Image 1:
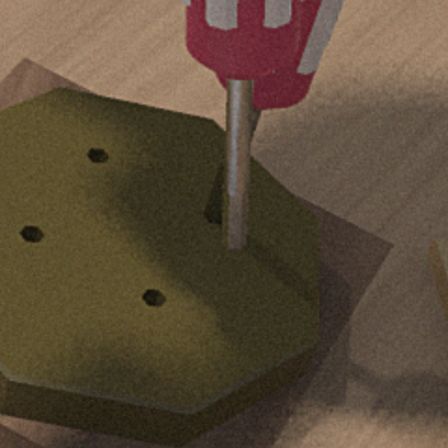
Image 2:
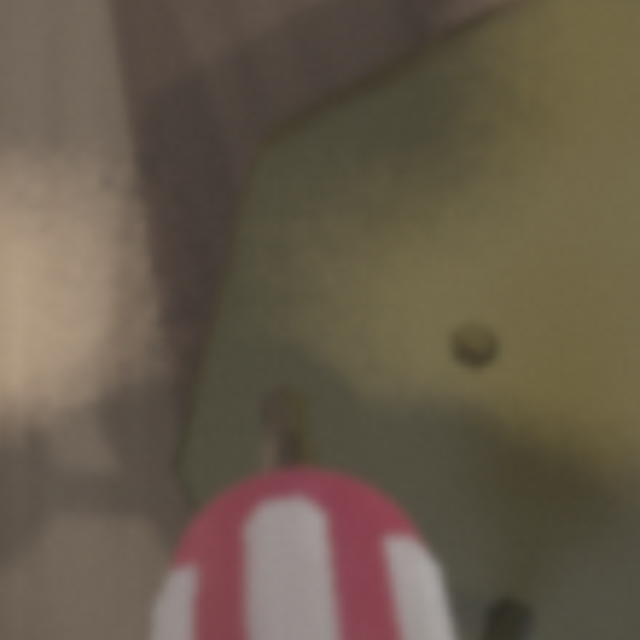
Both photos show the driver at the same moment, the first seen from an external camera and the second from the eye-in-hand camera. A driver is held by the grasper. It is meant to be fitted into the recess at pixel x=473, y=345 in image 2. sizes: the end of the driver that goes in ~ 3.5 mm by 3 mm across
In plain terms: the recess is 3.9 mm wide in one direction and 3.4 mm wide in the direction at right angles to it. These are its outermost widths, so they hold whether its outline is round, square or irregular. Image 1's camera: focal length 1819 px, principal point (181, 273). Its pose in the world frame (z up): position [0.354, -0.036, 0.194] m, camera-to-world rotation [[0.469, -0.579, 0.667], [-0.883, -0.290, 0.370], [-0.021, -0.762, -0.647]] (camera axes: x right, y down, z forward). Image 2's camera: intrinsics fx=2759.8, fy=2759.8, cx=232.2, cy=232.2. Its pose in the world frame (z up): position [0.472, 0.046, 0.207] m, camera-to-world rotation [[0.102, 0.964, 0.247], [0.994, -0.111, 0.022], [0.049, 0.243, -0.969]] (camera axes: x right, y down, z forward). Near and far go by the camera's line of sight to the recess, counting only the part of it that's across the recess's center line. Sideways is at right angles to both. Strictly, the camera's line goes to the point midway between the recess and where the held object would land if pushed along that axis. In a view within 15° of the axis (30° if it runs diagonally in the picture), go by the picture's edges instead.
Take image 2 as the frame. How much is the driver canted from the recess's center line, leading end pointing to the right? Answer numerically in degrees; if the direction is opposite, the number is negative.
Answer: -10
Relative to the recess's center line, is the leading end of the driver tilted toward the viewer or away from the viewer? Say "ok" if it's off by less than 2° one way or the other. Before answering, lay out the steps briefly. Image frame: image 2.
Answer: Leading end at (285, 408)
30 mm back along its center line: (298, 569)
If it were straight, that would be at (179, 588)
The difference has a component of 64.7 px toward the viewer
At about 16.14 px/mm, that's 64.7 / 16.14 = 4.0 mm
Its back end leans asin(4.0 / 30) = 8° that way, so its leading end points away from the viewer
So: Away
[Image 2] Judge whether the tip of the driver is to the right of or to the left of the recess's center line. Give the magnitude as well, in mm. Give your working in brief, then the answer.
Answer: Leading end at (285, 408), recess at (473, 345)
Gap along the axis ≈ 21.2 mm
Pushed straight in, it lands at (342, 311)
Its miss has a component of 132.8 px to the left
Scale that way ≈ 13.71 px/mm
Offset = 132.8 / 13.71 = 9.7 mm
So: Left, 9.7 mm
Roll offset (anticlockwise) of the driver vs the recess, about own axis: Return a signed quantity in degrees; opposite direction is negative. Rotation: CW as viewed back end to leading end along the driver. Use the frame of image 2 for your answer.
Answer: -7
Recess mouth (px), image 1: (154, 298)
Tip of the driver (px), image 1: (233, 243)
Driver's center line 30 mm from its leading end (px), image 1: (241, 67)
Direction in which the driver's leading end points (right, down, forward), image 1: [-0.01, 0.74, 0.67]
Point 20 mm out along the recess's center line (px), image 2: (433, 440)
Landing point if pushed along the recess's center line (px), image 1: (199, 340)
